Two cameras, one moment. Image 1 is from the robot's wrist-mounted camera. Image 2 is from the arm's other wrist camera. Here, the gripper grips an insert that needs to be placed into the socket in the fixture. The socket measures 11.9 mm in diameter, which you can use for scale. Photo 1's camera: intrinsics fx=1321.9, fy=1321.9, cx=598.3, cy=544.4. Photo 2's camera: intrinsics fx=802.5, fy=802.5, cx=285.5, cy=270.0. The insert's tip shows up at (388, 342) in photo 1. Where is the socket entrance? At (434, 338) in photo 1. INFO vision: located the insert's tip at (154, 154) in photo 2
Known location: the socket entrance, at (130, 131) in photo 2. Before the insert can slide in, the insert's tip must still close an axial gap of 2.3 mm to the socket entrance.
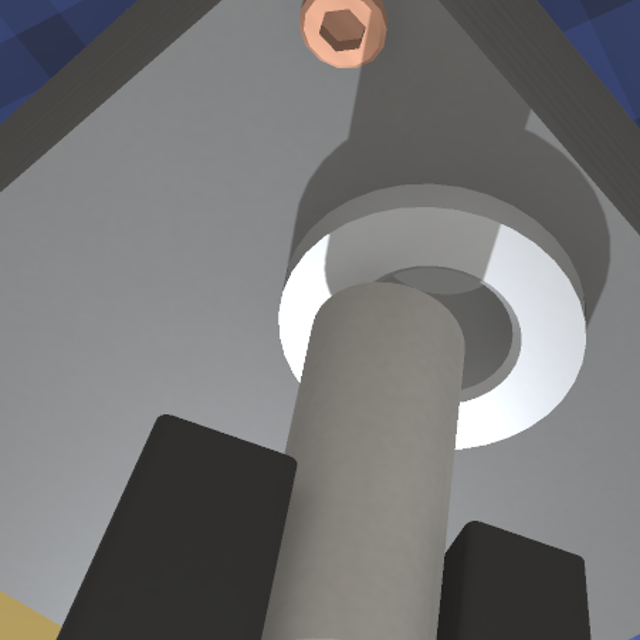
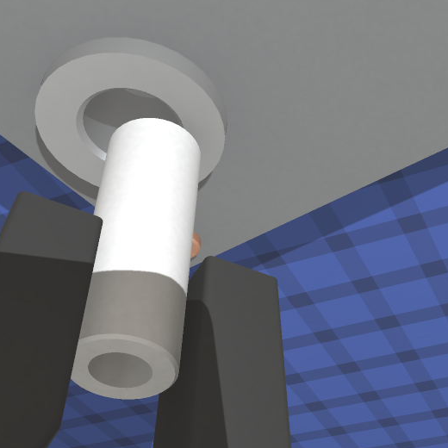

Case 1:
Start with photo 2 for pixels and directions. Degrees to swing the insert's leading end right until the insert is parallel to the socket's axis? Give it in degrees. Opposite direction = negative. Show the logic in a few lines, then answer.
Leading end at (154, 154)
30 mm back along its center line: (122, 359)
If it were straight, that would be at (113, 365)
The difference has a component of 7.3 px right
At about 10.37 px/mm, that's 7.3 / 10.37 = 0.7 mm
Its tail end leans asin(0.7 / 30) = 1° that way, so its leading end points left
=> 1
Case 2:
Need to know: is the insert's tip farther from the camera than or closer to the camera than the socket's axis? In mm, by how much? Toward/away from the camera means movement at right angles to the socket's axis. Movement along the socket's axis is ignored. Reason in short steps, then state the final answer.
Photo 2: leading end at (154, 154), socket at (130, 131)
Photo 1: leading end at (388, 342), socket at (434, 338)
Let g be the gap along the axis, d the offset away from photo 2's camera, and s the offset to the right in photo 2
s ≈ 3.4 mm
In photo 2 it looks 2.0 mm out along the axis: 0.69 g + 0.73 d - 0.02 s = 2.0
In photo 1 it looks 0.6 mm out along the axis: 0.63 g - 0.77 d - 0.11 s = 0.6
Solving: g = 2.3 mm, d = 0.6 mm
=> farther, 0.6 mm
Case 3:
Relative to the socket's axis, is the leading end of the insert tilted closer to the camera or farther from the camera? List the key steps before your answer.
Leading end at (154, 154)
30 mm back along its center line: (122, 359)
If it were straight, that would be at (113, 365)
The difference has a component of 7.2 px closer to the camera
At about 5.27 px/mm, that's 7.2 / 5.27 = 1.4 mm
Its tail end leans asin(1.4 / 30) = 3° that way, so its leading end points farther from the camera
=> farther
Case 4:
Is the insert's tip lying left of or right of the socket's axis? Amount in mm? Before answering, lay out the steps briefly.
Leading end at (154, 154), socket at (130, 131)
Gap along the axis ≈ 2.3 mm
Pushed straight in, it lands at (157, 141)
Its miss has a component of 28.2 px right
Scale that way ≈ 8.32 px/mm
Offset = 28.2 / 8.32 = 3.4 mm
=> right, 3.4 mm
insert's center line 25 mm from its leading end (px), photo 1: (346, 613)
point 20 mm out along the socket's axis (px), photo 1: (419, 531)
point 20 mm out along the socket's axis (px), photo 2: (101, 257)
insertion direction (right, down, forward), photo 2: [0.04, -0.78, 0.62]
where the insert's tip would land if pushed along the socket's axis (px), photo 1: (390, 323)
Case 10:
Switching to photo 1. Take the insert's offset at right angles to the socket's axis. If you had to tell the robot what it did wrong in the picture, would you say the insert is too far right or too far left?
I'd say it's too far left.
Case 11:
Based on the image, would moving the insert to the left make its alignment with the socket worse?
Yes
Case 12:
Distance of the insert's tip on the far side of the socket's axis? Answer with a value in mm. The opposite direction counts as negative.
-1.0
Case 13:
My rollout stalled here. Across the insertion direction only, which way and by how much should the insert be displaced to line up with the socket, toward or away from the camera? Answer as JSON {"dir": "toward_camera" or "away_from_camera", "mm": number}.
{"dir": "away_from_camera", "mm": 1.0}
